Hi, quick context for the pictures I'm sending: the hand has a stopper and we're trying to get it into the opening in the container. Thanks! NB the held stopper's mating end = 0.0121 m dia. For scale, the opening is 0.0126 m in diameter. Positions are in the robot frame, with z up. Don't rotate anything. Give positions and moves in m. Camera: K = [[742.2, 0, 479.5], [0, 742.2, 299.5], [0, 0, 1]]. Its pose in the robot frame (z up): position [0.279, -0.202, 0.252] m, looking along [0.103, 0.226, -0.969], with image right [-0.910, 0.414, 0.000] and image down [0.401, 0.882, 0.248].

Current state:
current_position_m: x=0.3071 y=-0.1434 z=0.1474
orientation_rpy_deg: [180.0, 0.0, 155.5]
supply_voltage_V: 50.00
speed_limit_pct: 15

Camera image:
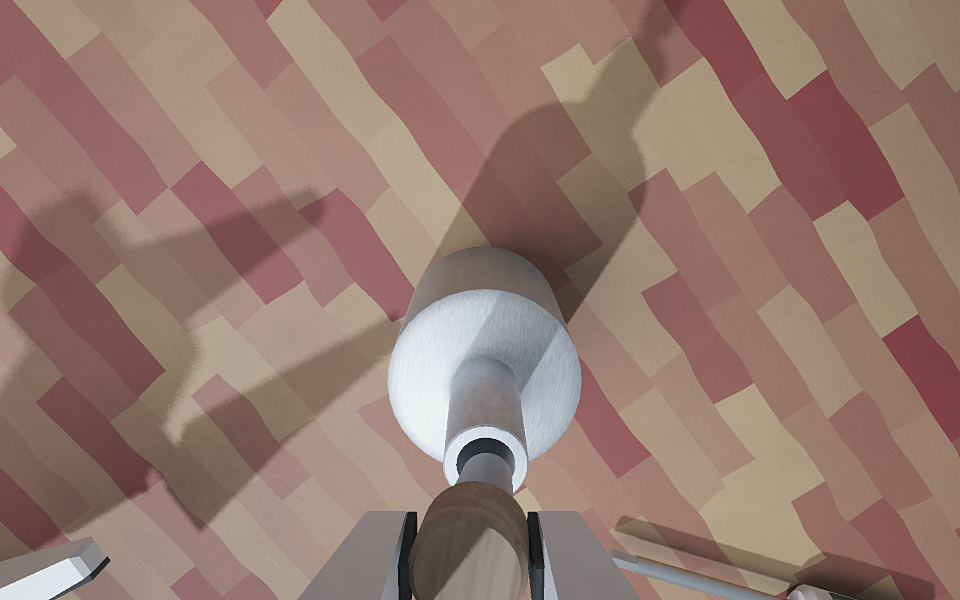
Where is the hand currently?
x=0.3071 y=-0.1434 z=0.1474
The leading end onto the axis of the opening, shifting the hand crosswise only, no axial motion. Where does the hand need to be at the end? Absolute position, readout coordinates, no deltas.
x=0.3084 y=-0.1408 z=0.1474
